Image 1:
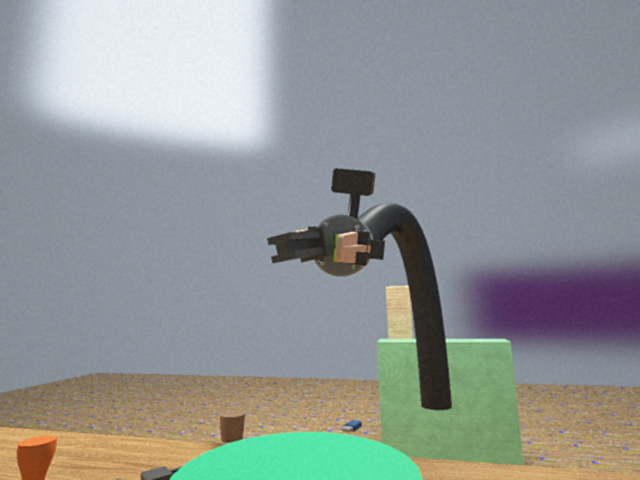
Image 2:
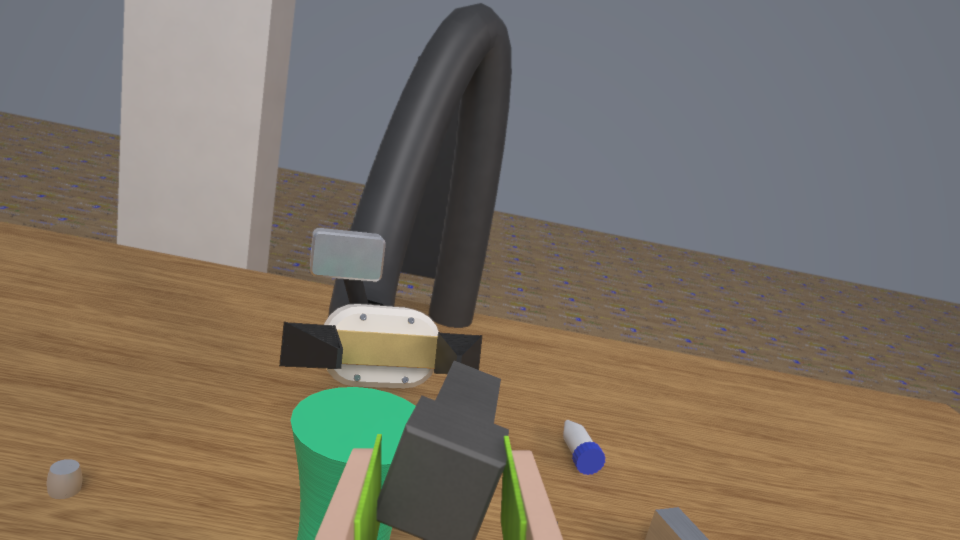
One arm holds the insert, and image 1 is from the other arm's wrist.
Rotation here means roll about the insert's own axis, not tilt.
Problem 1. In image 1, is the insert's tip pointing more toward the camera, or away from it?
Toward
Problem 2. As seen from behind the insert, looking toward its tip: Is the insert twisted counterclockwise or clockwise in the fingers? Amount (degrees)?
Clockwise, 18.8°
